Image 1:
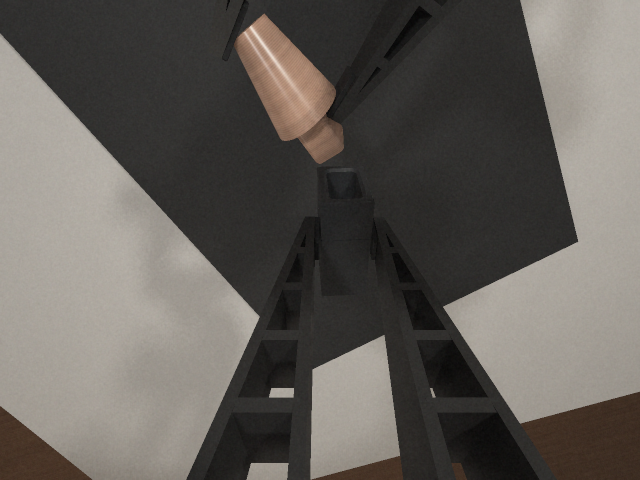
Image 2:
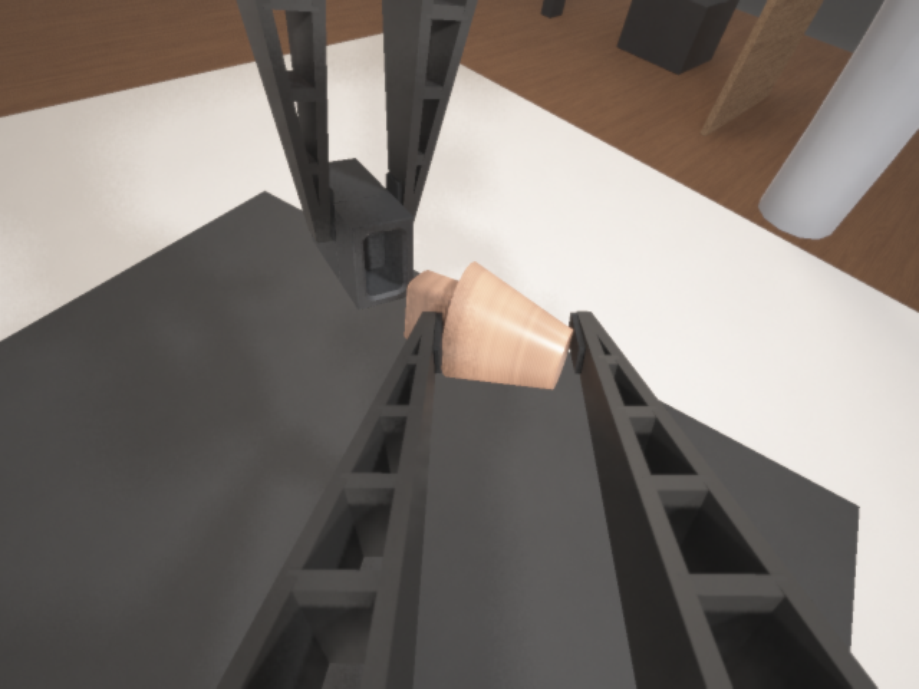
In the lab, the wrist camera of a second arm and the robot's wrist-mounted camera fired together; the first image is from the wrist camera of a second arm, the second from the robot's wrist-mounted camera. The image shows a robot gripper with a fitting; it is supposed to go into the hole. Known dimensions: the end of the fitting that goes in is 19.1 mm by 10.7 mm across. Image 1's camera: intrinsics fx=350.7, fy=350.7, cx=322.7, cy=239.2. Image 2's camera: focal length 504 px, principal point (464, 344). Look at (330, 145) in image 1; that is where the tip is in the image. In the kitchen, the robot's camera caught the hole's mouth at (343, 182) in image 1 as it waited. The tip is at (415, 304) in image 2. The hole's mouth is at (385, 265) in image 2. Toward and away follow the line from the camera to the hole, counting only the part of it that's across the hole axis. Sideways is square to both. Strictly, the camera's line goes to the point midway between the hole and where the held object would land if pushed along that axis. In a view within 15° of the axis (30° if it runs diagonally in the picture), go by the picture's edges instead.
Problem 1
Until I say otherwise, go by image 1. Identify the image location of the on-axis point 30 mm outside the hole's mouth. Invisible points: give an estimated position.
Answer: (347, 93)
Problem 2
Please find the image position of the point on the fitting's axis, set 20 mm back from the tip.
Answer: (296, 96)
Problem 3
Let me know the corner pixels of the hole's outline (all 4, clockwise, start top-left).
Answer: (325, 169), (355, 169), (364, 196), (329, 197)
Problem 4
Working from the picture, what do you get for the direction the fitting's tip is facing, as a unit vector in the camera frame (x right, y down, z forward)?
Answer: [0.56, 0.64, 0.53]
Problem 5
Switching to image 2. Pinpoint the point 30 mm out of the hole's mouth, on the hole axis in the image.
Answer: (435, 327)
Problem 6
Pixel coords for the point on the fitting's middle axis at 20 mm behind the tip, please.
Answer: (480, 329)
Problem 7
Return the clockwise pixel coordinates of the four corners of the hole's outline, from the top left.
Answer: (363, 237), (403, 229), (404, 290), (368, 299)
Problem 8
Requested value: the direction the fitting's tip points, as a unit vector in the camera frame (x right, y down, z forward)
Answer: [-0.89, -0.35, 0.28]
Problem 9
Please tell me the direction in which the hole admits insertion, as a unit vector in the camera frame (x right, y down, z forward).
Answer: [-0.50, -0.59, 0.63]
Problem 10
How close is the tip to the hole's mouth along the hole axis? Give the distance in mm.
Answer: 10 mm
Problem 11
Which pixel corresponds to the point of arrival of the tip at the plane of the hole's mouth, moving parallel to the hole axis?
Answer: (399, 285)
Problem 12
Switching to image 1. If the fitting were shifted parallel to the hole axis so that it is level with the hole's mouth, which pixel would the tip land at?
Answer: (330, 172)
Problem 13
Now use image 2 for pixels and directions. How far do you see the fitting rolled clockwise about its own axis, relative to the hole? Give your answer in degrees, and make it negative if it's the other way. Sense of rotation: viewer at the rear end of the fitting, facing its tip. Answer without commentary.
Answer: +5
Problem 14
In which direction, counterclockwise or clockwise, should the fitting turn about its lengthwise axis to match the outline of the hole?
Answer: Counterclockwise
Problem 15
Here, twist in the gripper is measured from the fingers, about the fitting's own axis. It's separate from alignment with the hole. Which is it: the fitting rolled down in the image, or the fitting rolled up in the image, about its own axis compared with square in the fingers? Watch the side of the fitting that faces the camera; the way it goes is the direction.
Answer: Up
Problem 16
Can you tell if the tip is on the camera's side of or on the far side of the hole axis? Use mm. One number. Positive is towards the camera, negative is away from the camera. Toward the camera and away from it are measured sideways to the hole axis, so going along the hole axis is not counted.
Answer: -9
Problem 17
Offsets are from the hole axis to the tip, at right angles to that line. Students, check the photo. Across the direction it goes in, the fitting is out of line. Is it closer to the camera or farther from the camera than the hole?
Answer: Farther
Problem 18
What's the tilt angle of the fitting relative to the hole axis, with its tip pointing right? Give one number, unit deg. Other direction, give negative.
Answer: -28
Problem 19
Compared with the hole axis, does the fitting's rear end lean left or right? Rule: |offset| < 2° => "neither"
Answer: Right
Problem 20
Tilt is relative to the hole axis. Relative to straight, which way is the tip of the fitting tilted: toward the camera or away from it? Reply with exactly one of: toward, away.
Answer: toward
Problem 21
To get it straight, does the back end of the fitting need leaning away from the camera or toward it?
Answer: Toward the camera
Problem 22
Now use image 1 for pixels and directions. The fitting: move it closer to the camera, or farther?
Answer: Closer
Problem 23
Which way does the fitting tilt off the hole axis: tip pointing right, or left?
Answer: Right
